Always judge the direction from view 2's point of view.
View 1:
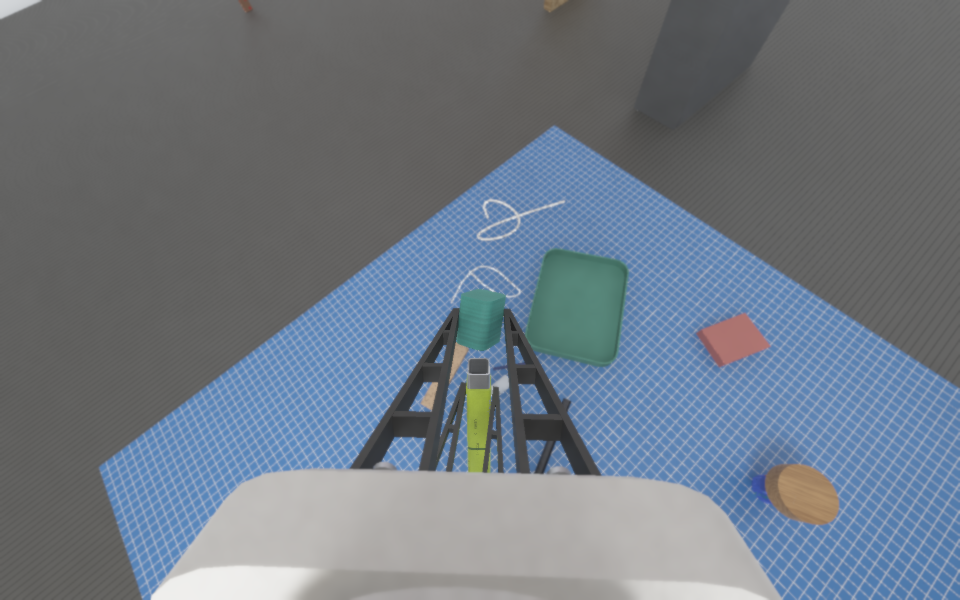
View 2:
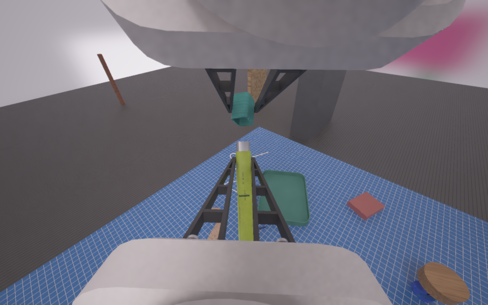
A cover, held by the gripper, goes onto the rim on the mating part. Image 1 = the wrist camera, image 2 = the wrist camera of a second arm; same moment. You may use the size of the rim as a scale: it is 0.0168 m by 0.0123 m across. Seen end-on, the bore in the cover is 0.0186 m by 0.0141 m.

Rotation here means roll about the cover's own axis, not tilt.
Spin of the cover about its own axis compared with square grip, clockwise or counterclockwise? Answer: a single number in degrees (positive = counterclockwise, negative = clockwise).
27
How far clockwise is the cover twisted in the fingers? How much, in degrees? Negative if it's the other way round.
-27
